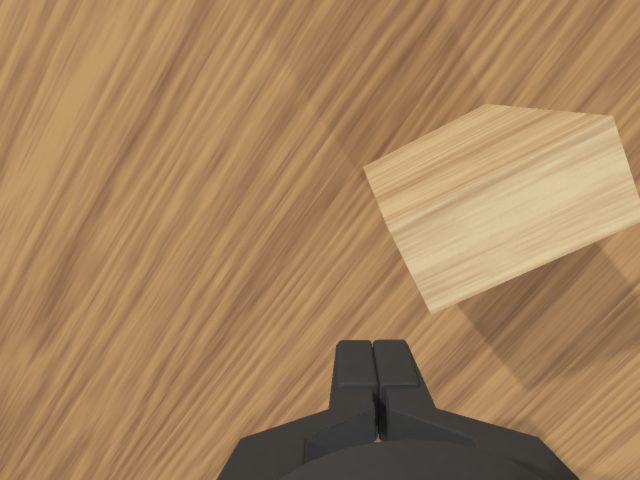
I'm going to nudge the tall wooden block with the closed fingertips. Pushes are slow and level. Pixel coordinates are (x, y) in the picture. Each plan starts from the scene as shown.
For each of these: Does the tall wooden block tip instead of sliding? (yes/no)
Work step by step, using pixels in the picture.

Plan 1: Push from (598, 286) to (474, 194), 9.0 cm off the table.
Center of mass: (464, 185)
The push is 9.0 cm up, and the edge of the base is 1.9 cm past the center of mass.
Tipping takes table friction over about 0.2, and most tables have more.
Answer: yes

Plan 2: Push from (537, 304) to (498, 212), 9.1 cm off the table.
Center of mass: (464, 185)
The push is 9.1 cm up, and the edge of the base is 1.6 cm past the center of mass.
Tipping takes table friction over about 0.2, and most tables have more.
Answer: yes
